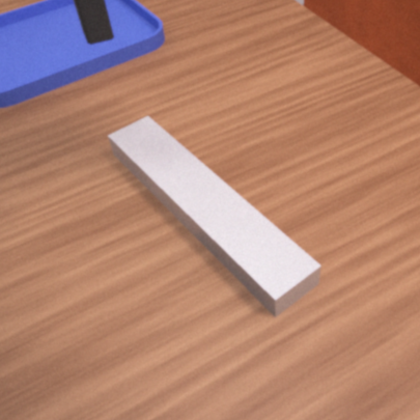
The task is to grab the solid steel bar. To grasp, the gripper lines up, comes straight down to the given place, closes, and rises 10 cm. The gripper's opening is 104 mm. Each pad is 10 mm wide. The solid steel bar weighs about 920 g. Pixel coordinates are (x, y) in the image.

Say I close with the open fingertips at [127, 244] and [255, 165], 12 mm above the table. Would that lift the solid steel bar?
Yes.
